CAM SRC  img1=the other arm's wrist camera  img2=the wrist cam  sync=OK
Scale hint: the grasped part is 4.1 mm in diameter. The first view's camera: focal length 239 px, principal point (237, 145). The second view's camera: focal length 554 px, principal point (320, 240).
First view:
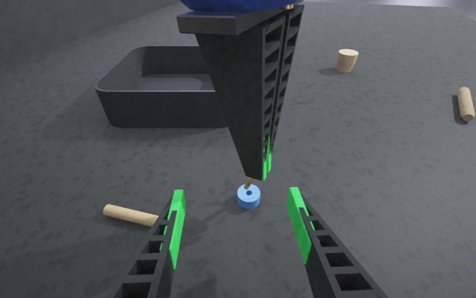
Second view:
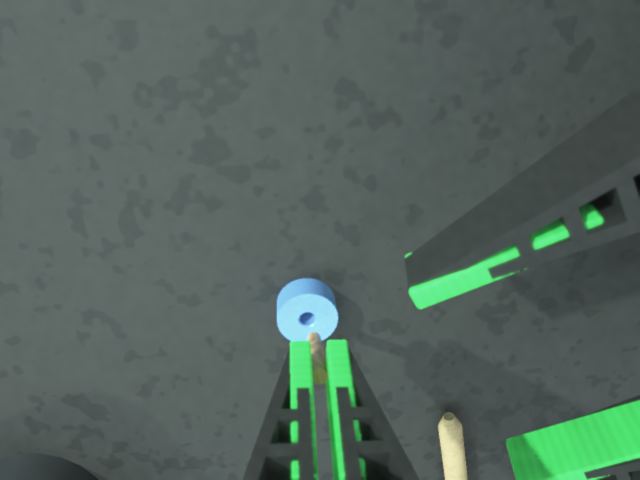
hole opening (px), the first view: (248, 192)
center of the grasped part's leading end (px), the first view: (246, 187)
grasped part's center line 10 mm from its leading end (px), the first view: (250, 180)
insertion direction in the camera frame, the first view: [0.01, 0.77, 0.64]
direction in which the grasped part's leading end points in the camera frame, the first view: [-0.29, 0.65, 0.70]
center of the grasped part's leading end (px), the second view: (314, 338)
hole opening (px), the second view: (307, 319)
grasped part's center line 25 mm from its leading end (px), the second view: (318, 370)
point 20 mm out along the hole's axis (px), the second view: (311, 362)
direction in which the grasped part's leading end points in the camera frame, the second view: [-0.06, -0.15, 0.99]
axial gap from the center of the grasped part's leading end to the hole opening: 0.71 cm
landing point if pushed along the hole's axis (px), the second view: (312, 324)
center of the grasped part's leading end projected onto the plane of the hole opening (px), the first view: (246, 193)
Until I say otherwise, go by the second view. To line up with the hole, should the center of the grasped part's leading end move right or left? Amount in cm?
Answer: left, 0.14 cm
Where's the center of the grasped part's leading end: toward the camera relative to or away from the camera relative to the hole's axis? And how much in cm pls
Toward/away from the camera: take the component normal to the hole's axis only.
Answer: away, 0.19 cm
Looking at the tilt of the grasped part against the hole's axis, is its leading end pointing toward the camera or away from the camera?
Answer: away
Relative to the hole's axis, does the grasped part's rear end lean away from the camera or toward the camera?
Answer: toward
